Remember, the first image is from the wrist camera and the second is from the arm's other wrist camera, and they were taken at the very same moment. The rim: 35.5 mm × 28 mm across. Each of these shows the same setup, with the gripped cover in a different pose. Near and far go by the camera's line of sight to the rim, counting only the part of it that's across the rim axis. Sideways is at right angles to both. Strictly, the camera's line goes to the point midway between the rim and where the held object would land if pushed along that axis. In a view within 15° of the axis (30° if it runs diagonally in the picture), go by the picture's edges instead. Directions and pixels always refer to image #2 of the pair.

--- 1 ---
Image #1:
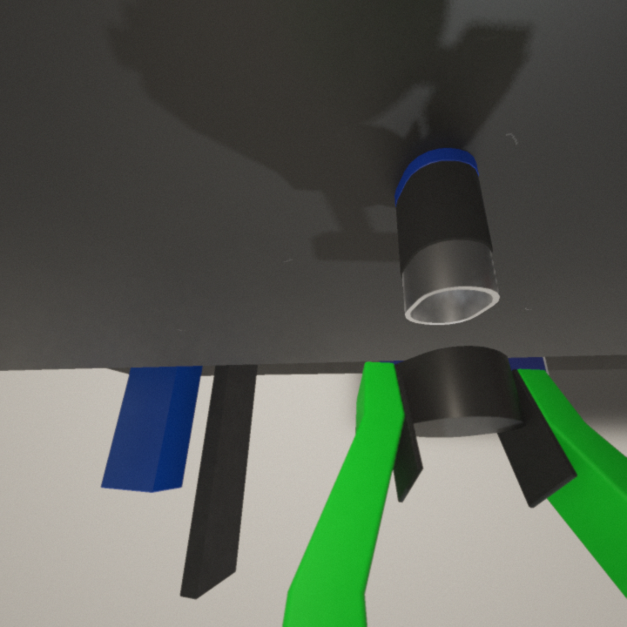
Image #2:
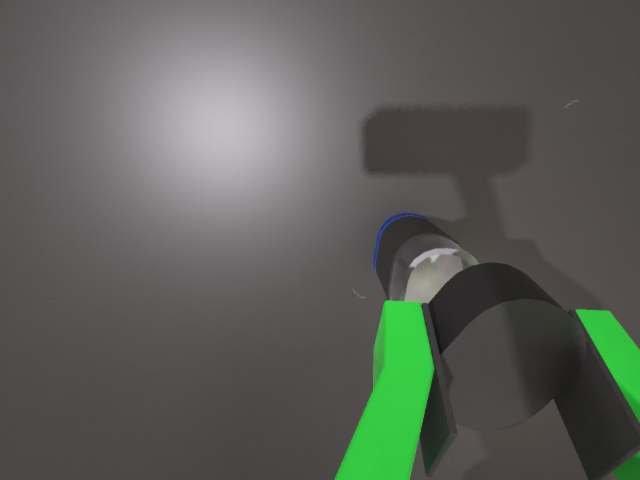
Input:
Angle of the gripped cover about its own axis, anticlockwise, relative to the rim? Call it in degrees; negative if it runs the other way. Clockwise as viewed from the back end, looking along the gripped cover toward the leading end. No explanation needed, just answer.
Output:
-25.8
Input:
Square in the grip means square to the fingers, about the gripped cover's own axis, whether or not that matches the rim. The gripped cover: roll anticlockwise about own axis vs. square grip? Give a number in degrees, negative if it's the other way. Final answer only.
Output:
-30.2
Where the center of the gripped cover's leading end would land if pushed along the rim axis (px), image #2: (452, 295)
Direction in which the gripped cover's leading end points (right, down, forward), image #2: [0.01, -0.36, 0.93]

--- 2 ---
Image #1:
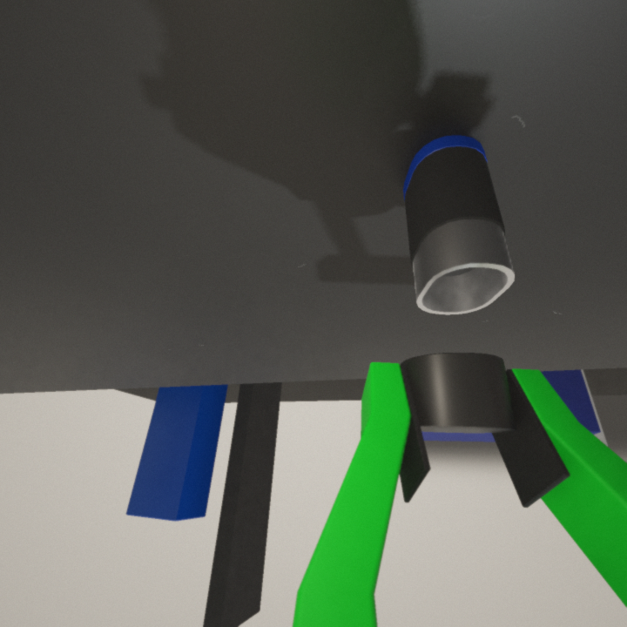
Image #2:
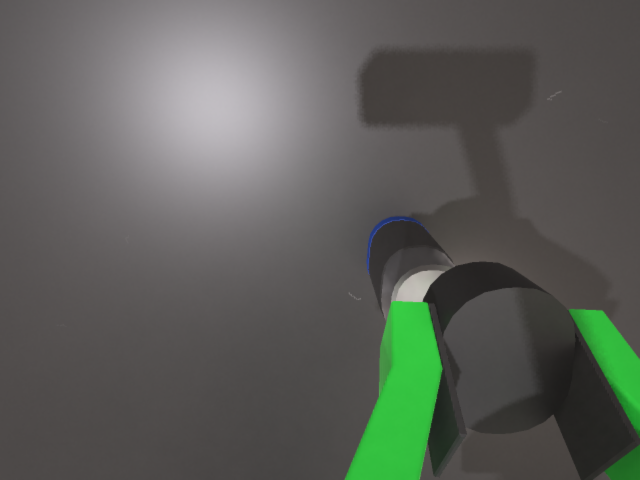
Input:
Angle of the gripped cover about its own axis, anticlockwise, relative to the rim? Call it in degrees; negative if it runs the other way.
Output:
7.1
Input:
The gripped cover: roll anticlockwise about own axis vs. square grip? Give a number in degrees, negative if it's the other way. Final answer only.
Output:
7.1
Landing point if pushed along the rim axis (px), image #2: (448, 288)
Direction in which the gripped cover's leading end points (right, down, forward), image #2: [0.00, -0.24, 0.97]

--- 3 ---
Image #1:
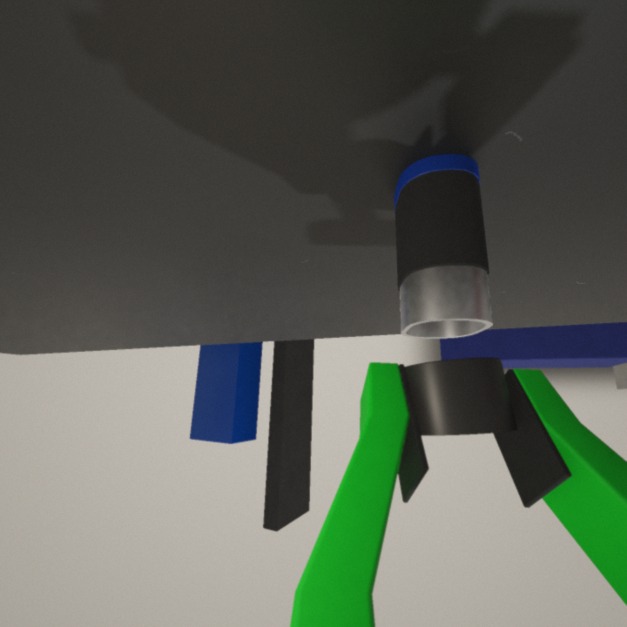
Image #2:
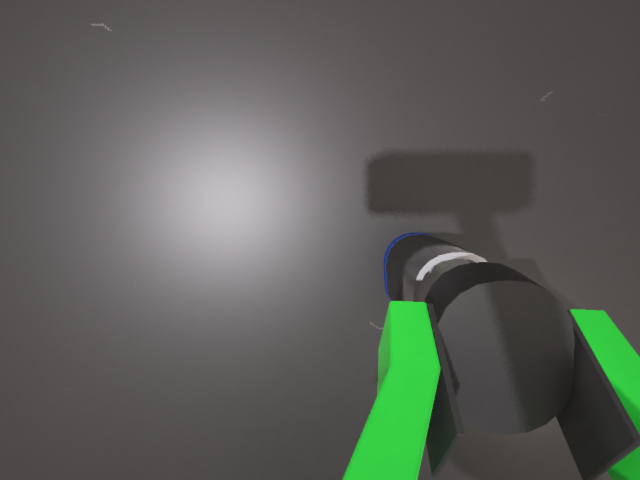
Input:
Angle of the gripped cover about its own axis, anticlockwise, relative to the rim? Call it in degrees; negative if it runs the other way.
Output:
0.5
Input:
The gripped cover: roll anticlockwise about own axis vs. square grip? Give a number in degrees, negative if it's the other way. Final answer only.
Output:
6.9
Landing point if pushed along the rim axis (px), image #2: (463, 314)
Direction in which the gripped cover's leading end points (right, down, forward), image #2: [0.10, -0.16, 0.98]
